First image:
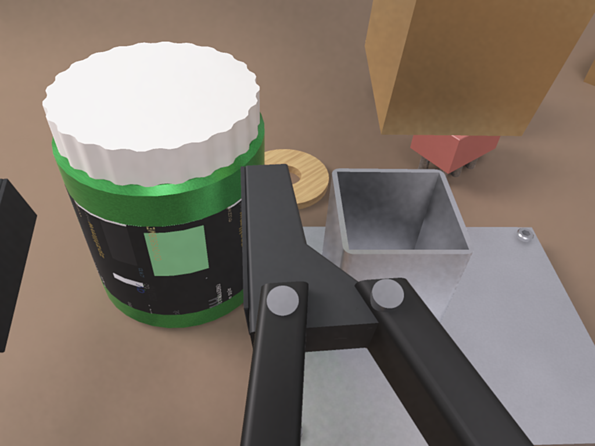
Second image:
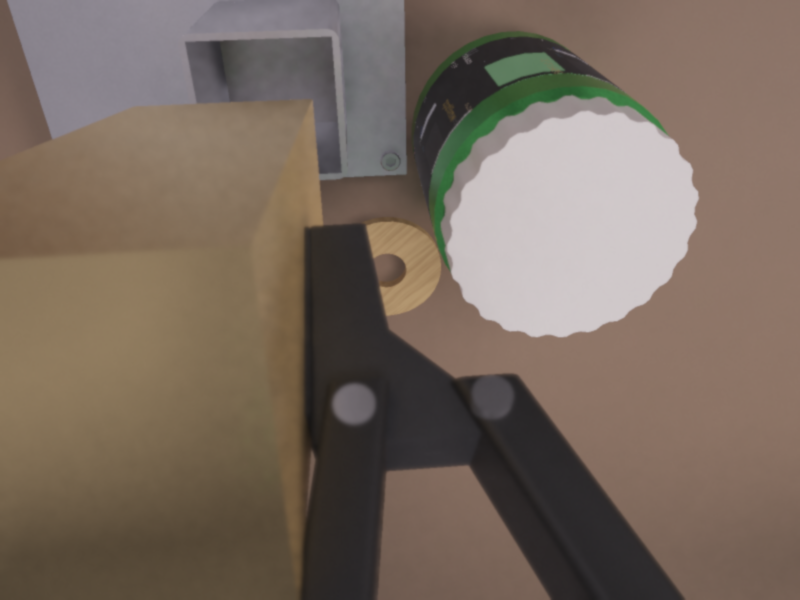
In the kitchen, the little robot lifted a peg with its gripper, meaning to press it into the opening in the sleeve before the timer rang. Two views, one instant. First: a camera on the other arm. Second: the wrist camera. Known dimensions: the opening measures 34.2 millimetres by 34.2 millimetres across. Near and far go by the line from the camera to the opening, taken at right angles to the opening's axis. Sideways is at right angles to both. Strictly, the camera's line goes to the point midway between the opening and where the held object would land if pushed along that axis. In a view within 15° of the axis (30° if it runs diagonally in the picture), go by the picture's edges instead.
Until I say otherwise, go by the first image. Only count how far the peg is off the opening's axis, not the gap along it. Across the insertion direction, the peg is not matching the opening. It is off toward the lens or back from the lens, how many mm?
Back from the lens, 5 mm.
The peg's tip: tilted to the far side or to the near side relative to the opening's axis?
far side
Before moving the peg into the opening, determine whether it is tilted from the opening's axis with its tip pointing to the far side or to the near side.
far side
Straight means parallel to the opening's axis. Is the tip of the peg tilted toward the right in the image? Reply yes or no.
no
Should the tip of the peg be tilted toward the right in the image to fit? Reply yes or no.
yes
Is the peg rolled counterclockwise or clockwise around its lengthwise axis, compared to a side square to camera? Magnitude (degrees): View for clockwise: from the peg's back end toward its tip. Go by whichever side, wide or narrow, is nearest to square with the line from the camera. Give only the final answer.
24 degrees counterclockwise
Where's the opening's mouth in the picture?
(398, 207)
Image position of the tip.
(437, 87)
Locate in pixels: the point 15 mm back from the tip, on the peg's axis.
(456, 35)
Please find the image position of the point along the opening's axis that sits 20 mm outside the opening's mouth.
(412, 155)
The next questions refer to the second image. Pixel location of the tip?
(235, 189)
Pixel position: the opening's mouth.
(268, 111)
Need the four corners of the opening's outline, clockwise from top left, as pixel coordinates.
(184, 41), (331, 36), (341, 173), (211, 179)
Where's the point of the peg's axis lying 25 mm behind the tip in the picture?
(212, 225)
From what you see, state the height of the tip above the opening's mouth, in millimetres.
38
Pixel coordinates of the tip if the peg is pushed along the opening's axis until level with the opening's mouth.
(256, 127)
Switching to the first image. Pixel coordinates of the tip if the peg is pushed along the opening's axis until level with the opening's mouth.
(406, 199)
